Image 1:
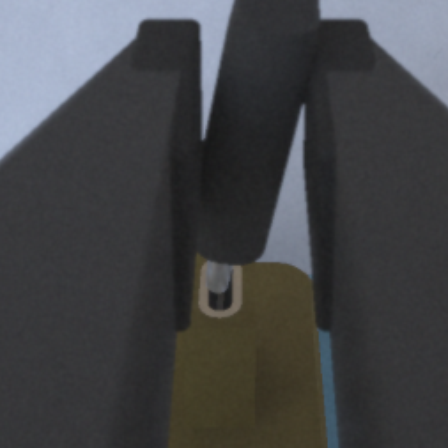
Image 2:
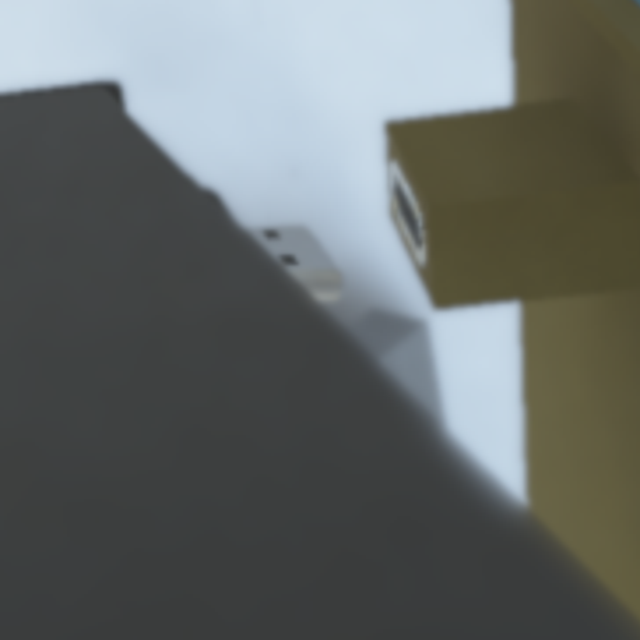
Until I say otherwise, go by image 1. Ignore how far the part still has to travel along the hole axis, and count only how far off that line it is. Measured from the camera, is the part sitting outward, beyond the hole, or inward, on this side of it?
Inward
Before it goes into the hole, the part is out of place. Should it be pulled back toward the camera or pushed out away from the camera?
Pushed out
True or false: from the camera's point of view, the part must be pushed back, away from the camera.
True
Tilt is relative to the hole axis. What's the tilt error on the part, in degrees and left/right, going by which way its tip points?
10° left
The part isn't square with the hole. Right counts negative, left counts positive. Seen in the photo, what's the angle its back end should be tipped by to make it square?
10°
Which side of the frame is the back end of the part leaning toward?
Right
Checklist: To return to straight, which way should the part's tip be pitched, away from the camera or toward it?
The tip should be pitched 10° toward the camera.
